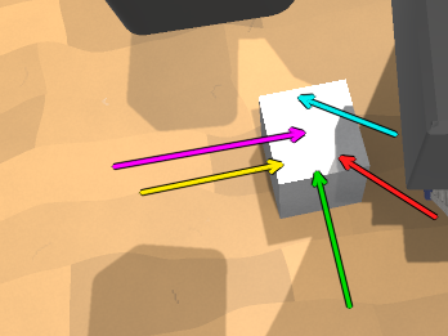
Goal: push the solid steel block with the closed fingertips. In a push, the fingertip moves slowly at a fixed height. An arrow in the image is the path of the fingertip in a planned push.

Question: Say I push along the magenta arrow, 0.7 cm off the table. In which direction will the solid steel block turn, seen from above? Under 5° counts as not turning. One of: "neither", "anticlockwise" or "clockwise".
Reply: clockwise
